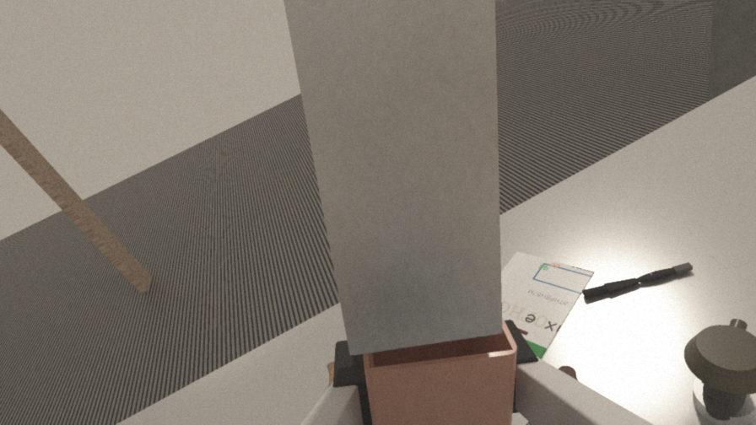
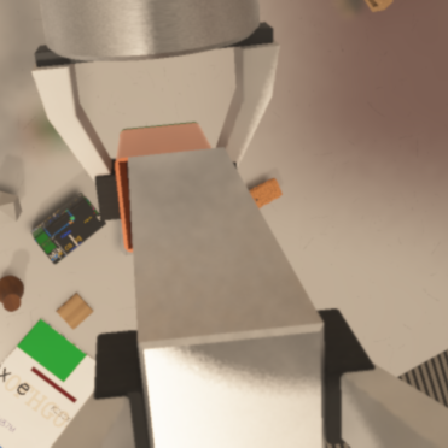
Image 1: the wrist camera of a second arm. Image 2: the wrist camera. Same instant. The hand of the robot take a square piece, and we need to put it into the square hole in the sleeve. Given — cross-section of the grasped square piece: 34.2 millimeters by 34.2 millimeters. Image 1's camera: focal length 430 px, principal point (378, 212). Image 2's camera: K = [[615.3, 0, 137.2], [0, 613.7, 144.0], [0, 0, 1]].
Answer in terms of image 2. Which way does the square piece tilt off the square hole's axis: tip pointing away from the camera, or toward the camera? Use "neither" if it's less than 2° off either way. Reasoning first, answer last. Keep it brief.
If it were straight, the square piece would be seen about 17° from end-on
It's seen about 22° from end-on
Its tail end leans 22 - 17 = 5° away from the camera, so its tip points toward the camera
Answer: toward
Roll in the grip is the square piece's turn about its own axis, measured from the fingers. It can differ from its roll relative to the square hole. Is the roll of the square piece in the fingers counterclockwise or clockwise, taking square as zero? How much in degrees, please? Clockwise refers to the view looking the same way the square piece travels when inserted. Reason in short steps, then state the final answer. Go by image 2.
Across its tip, its midline runs from (135, 200) to (223, 191)
Square in the fingers, that would run from (135, 200) to (223, 191)
So it's rolled about 0°
Answer: 0°
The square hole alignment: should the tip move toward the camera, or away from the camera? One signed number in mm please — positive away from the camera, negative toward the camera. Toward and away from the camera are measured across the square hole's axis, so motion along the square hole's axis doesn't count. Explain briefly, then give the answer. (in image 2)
Image 2: tip at (179, 195), square hole at (169, 201)
Image 1: tip at (415, 304), square hole at (428, 311)
Let g be the gap along the axis, d the offset away from image 2's camera, and s the offset to the right in image 2
s ≈ 4.1 mm
In image 2 it looks -1.5 mm out along the axis: 0.3 g + 0.95 d - 0.03 s = -1.5
In image 1 it looks 1.9 mm out along the axis: 0.76 g + 0.63 d - 0.15 s = 1.9
Solving: g = 6.1 mm, d = -3.4 mm
Answer: 3.4
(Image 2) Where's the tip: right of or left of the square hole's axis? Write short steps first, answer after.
Tip at (179, 195), square hole at (169, 201)
Gap along the axis ≈ 6.1 mm
Pushed straight in, it lands at (178, 191)
Its miss has a component of 11.1 px right
Scale that way ≈ 2.68 px/mm
Offset = 11.1 / 2.68 = 4.1 mm
Answer: right
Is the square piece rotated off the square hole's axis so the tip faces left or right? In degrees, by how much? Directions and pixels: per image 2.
left, 1°
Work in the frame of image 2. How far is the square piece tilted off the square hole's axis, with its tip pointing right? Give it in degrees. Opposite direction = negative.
-1
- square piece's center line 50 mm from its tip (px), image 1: (394, 109)
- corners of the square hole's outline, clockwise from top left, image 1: (363, 282), (473, 268), (513, 349), (369, 368)
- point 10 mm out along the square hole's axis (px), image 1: (426, 281)
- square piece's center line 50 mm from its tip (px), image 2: (196, 260)
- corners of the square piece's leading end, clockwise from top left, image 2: (130, 158), (220, 149), (226, 231), (139, 240)
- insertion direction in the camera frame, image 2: [0.00, -0.21, 0.98]
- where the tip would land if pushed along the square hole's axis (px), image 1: (416, 322)
